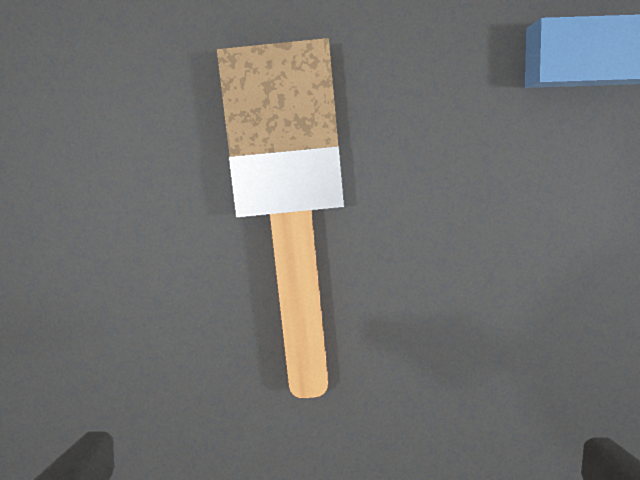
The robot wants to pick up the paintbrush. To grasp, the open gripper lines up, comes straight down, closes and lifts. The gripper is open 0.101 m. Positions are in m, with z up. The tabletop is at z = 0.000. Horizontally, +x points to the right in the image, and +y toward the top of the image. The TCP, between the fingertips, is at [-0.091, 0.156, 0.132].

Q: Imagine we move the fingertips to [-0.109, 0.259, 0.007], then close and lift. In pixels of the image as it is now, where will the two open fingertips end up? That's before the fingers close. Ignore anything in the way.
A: [175, 68] and [409, 71]

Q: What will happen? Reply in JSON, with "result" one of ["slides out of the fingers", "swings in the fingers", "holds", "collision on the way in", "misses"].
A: {"result": "holds"}

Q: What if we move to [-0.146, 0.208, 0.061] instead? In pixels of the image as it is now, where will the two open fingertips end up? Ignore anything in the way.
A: [27, 193] and [324, 198]

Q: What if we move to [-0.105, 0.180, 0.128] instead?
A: [48, 340] and [516, 347]

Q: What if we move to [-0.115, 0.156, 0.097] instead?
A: [80, 382] and [436, 387]

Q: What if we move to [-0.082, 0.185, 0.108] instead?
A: [182, 294] and [578, 299]

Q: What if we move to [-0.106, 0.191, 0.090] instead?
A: [113, 256] and [465, 262]
